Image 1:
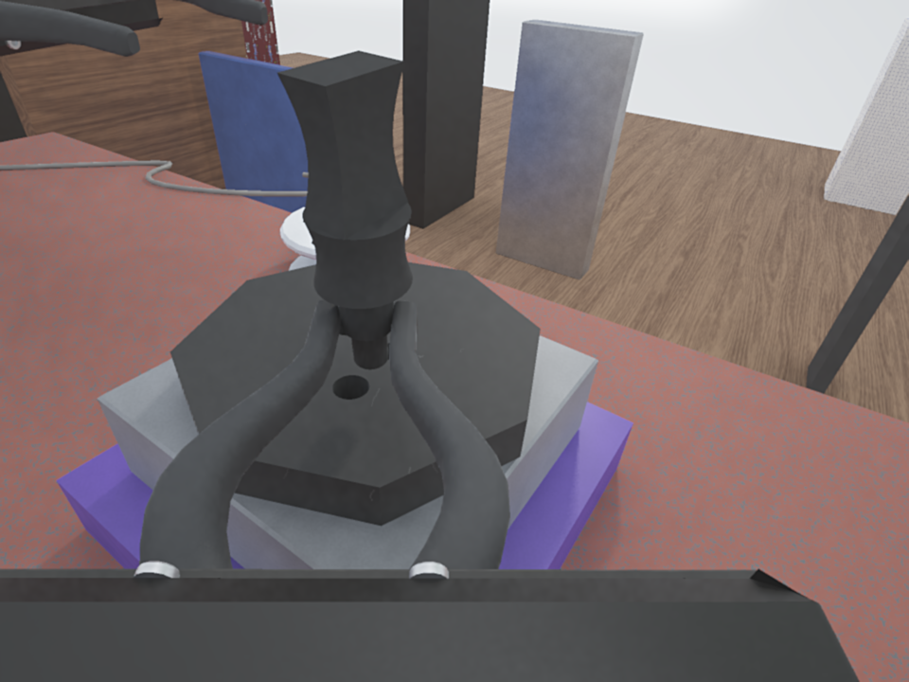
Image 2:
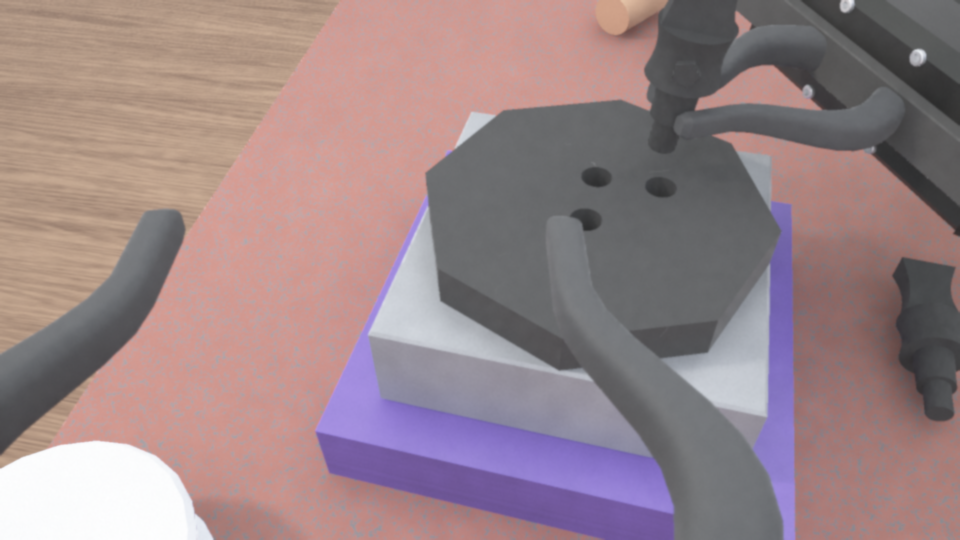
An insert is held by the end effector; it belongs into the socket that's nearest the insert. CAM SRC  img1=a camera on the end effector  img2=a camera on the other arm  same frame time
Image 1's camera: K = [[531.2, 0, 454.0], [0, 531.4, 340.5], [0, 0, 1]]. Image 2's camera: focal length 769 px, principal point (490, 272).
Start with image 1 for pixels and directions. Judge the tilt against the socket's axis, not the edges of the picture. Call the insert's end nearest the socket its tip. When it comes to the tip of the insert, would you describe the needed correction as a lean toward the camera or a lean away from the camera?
Toward
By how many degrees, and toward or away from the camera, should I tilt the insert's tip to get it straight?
5 degrees, toward the camera.
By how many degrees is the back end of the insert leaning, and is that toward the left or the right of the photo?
2°, toward the left.
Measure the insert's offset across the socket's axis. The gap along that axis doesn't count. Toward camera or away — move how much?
2.8 mm away from the camera.
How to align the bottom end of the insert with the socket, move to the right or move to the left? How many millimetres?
6.0 mm left
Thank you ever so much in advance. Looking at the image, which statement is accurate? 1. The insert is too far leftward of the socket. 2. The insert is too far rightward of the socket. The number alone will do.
2
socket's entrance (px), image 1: (350, 387)
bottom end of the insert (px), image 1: (371, 358)
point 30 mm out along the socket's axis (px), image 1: (343, 297)
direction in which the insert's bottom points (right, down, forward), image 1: [-0.03, 0.75, 0.66]
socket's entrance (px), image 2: (660, 187)
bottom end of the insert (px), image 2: (661, 145)
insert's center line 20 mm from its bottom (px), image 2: (677, 93)
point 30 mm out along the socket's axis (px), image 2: (676, 111)
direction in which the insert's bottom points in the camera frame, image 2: [-0.08, 0.68, 0.72]
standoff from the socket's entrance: 12.2 mm
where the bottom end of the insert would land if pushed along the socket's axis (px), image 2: (655, 174)
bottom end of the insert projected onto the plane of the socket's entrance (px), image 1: (372, 391)
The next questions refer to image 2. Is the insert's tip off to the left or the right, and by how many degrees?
The left, 5°
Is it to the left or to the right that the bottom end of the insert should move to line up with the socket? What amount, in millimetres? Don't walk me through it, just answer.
2.4 mm right
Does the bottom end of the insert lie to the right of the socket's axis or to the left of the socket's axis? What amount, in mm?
2.4 mm left
